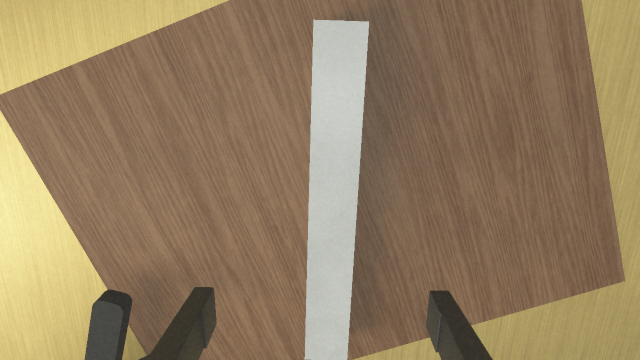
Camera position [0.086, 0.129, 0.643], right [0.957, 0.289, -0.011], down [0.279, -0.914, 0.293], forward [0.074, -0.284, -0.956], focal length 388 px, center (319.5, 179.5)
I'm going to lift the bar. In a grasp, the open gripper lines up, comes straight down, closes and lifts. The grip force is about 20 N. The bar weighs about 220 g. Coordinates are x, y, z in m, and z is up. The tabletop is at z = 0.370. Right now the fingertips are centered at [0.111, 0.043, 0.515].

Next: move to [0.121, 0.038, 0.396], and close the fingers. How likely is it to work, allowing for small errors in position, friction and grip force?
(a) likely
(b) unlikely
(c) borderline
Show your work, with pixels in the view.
Open fingertips: [275, 209] and [393, 211]
Their height above the table: 0.026 m
Way in: clear.
The fingers overlap it by 0.006 m from their tips.
Width at the pads: 0.031 m
Once gripped, the pads press on it head-on.
Weight: about 220 g
Center of mass: [332, 204], 0.001 m horizontally from the middle of where it's gripped
The pads can hold that.
Answer: a

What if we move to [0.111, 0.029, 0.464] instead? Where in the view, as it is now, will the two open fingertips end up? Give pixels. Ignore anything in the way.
[236, 268] and [392, 270]

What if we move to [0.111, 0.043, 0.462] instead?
[243, 243] and [401, 246]
